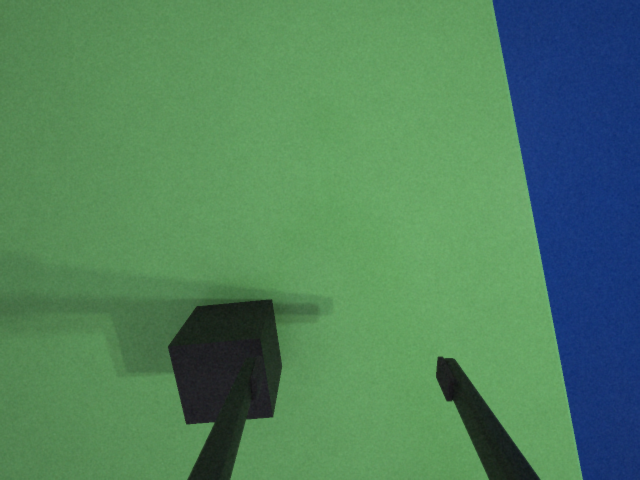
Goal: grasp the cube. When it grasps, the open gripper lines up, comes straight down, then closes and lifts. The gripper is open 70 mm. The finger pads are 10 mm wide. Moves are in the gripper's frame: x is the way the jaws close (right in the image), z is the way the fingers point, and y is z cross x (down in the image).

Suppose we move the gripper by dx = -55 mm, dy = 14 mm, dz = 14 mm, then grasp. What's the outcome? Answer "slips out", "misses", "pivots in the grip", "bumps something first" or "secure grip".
secure grip

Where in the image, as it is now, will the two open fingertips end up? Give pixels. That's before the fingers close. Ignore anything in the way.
(147, 374) and (302, 375)

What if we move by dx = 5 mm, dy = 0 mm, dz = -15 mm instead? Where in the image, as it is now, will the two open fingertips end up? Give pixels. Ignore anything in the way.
(271, 389) and (462, 390)

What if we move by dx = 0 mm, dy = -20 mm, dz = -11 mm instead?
(256, 334) and (448, 335)

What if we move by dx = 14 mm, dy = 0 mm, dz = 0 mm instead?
(298, 366) and (472, 366)
